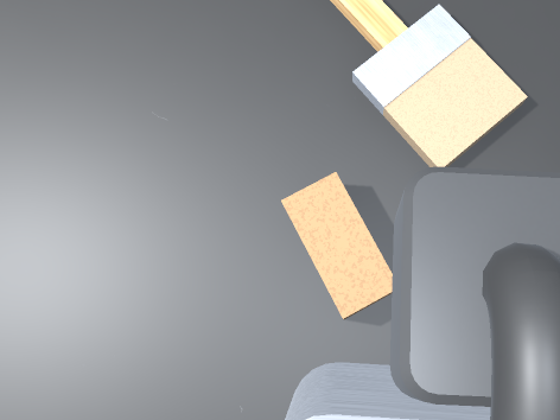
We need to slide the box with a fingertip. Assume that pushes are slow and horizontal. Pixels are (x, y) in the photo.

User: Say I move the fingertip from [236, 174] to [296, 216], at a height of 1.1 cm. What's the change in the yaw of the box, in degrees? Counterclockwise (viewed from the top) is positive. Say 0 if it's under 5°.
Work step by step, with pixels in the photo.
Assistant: In the photo, it goes mostly right.
The center of mass is at [340, 246].
The push's line passes through the center of mass.
Pushing right, through the center of mass, slides it with almost no turn.
Answer: 0
